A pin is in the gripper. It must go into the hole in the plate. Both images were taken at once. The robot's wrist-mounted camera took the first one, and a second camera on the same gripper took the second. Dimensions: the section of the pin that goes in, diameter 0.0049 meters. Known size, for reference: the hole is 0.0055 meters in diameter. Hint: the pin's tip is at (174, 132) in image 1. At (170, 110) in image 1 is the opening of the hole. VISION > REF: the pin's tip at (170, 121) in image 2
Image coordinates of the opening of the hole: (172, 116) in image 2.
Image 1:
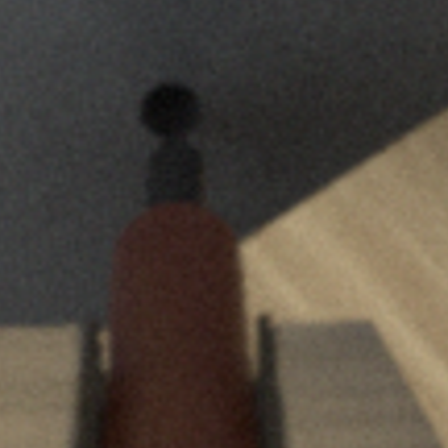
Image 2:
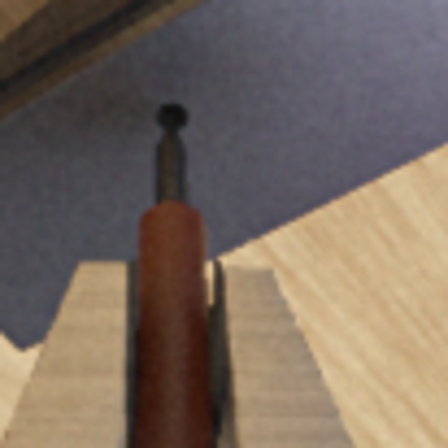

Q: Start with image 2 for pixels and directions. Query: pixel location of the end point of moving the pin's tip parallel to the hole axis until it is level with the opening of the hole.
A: (170, 112)

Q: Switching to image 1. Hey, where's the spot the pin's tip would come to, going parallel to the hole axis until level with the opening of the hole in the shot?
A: (174, 118)

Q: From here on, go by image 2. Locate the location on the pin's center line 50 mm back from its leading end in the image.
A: (173, 388)

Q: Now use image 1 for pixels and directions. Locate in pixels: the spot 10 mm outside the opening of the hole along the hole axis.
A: (170, 172)

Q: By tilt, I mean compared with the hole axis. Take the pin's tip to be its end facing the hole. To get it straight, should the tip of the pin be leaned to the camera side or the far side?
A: Lean it 6° to the camera side.

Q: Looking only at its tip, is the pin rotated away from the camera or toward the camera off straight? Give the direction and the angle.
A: Away from the camera, 6°

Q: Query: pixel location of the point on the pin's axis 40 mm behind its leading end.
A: (179, 405)

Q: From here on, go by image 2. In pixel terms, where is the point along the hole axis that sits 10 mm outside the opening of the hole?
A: (173, 154)

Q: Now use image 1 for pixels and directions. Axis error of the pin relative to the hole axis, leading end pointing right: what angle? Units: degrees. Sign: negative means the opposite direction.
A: 0

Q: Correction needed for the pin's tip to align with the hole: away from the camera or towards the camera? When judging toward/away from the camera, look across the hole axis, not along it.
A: Towards

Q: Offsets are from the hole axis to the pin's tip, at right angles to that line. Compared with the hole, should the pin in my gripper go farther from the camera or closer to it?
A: It should go closer to the camera.
